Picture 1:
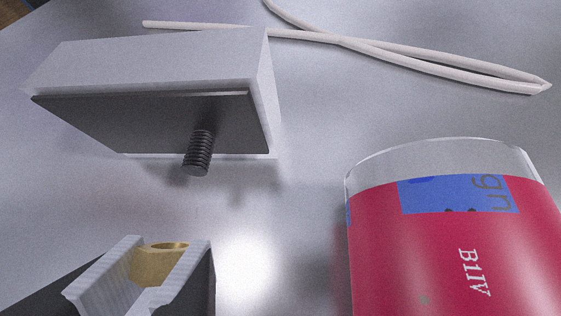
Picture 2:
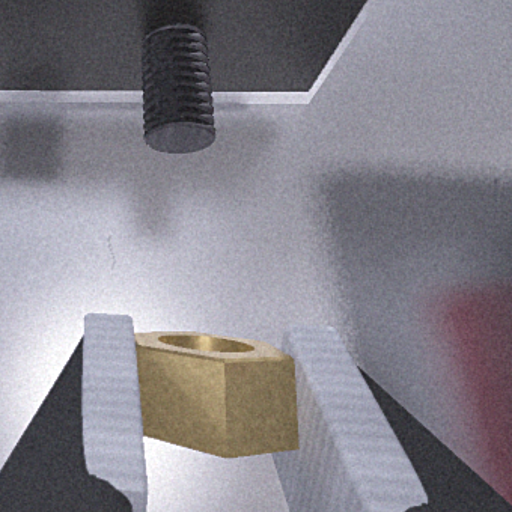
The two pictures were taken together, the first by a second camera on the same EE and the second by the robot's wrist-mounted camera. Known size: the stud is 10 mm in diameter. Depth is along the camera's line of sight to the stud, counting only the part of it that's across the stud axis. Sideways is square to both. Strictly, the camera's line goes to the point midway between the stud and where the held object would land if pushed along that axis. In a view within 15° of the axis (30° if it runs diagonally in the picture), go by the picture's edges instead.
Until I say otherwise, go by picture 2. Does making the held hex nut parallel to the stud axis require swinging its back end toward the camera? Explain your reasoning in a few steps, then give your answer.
If it were straight, the held hex nut would be seen about 84° from end-on
It's seen about 98° from end-on
Its back end leans 98 - 84 = 14° away from the camera, so its leading end points toward the camera
So: Yes

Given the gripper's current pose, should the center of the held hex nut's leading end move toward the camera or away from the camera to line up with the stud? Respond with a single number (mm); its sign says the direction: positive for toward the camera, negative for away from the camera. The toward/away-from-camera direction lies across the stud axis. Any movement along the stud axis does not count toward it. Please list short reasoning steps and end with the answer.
Picture 2: leading end at [205, 343], stud at [179, 140]
Picture 1: leading end at [170, 245], stud at [193, 172]
Let g be the gap along the axis, d the offset away from picture 2's camera, and s the offset to the right in picture 2
s ≈ 1.5 mm
In picture 2 it looks 22.6 mm out along the axis: 0.91 g + 0.41 d = 22.6
In picture 1 it looks -0.4 mm across the axis (right is positive): 0.66 d + 0.75 s = -0.4
Solving: g = 25.9 mm, d = -2.3 mm
So: -2.3
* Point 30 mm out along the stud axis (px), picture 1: [167, 260]
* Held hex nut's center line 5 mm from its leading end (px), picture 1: [167, 263]
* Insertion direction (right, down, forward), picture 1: [0.07, -0.88, 0.47]
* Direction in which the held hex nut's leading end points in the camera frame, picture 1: [0.05, -0.97, 0.24]
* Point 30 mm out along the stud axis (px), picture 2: [193, 383]
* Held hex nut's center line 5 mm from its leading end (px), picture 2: [205, 391]
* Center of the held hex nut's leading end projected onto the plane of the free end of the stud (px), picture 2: [190, 133]
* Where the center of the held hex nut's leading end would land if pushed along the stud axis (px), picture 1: [193, 169]

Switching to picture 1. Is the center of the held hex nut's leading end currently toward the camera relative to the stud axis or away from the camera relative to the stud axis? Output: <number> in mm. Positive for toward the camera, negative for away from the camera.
2.7

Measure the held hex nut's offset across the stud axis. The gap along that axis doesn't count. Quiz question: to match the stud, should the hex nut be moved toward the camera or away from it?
Away from it
